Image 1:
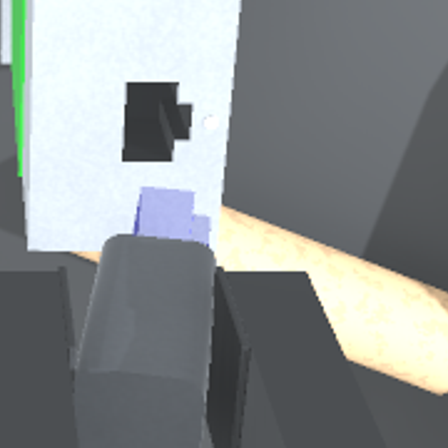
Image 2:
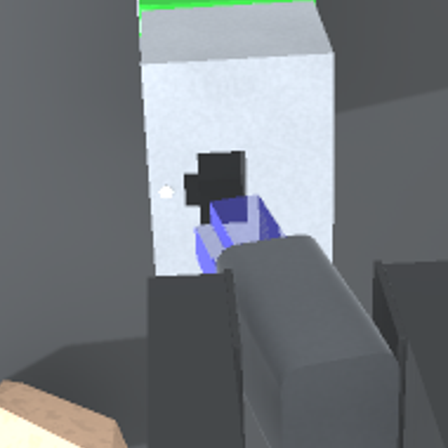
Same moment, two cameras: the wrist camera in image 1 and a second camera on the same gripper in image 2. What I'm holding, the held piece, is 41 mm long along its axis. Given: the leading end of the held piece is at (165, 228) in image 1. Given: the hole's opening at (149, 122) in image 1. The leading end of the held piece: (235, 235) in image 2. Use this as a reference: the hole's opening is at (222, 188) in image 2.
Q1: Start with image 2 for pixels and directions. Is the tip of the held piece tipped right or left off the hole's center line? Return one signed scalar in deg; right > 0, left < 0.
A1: -12
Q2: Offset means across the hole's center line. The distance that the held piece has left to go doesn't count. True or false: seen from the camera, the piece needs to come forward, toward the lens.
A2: False
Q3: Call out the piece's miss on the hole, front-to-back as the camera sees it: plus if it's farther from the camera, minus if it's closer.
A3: -4.4 mm
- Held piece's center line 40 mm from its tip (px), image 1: (136, 428)
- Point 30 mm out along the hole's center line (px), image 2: (235, 294)
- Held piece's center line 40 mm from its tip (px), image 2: (336, 413)
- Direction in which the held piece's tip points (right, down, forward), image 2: [-0.20, -0.40, 0.89]
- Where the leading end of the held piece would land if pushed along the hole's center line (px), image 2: (225, 161)
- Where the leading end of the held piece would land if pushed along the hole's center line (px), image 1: (143, 150)
